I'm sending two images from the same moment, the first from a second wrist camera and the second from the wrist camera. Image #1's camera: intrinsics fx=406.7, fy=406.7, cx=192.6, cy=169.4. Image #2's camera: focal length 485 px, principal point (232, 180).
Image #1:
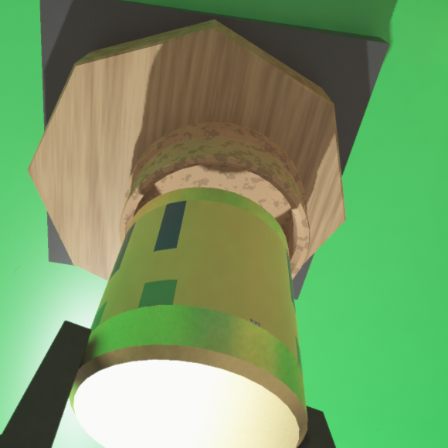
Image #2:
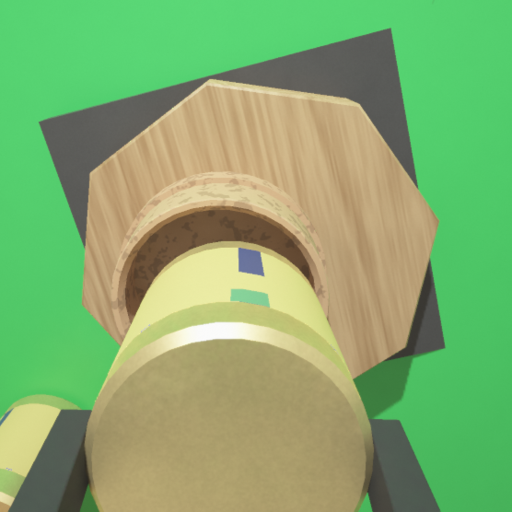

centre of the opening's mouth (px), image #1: (213, 241)
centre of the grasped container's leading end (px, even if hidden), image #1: (206, 249)
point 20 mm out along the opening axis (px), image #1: (211, 279)
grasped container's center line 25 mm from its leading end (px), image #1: (198, 309)
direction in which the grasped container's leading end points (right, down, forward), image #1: [0.12, -0.54, 0.83]
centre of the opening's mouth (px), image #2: (219, 303)
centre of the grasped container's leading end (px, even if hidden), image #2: (230, 327)
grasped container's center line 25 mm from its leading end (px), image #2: (230, 372)
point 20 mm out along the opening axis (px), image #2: (217, 339)
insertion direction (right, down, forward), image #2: [0.01, -0.26, 0.97]
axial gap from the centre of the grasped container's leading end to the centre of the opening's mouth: 9.4 mm
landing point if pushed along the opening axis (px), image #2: (231, 311)
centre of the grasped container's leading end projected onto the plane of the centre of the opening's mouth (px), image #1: (207, 232)

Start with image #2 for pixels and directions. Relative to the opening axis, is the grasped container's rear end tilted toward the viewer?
yes

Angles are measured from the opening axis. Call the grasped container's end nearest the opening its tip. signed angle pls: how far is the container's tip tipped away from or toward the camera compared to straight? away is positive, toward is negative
+6°

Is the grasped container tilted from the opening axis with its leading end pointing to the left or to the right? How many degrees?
0 degrees

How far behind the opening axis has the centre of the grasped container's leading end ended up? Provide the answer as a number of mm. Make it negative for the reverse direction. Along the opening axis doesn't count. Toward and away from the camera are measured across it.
2.5

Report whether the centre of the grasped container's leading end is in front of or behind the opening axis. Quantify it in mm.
2.5 mm behind

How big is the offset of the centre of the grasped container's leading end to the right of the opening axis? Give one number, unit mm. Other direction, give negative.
3.8

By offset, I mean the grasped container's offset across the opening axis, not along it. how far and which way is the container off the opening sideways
3.8 mm right

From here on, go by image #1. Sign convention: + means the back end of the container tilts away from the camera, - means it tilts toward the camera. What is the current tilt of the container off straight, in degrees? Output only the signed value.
+5

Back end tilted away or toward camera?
away
